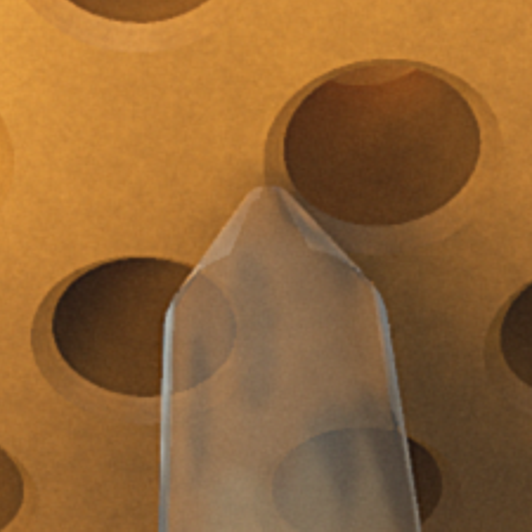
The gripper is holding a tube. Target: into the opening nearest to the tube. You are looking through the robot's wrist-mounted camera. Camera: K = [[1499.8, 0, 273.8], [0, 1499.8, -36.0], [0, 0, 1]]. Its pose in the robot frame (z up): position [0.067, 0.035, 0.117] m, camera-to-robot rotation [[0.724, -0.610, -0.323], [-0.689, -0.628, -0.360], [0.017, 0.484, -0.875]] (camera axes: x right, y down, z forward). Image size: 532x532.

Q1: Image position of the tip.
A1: (268, 205)
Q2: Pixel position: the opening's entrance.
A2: (383, 160)
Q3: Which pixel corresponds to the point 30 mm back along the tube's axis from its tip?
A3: (285, 469)
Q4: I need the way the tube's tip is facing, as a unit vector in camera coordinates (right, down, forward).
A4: [-0.04, -0.49, 0.87]
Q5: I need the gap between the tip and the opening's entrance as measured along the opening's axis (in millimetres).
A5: 6 mm
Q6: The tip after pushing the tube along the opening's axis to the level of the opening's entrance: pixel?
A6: (267, 161)
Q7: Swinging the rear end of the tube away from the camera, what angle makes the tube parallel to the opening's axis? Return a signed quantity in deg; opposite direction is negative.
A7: -1
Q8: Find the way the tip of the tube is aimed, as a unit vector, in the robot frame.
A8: [-0.01, 0.03, -1.00]
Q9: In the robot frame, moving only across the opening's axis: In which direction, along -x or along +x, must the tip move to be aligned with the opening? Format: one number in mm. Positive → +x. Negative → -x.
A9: 8
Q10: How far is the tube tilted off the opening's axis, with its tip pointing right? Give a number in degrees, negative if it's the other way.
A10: -2
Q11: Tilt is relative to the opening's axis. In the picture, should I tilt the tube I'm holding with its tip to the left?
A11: No
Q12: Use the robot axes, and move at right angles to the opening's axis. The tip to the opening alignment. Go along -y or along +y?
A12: -y
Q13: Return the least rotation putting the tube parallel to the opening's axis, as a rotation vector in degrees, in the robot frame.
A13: [-1, -1, 0]
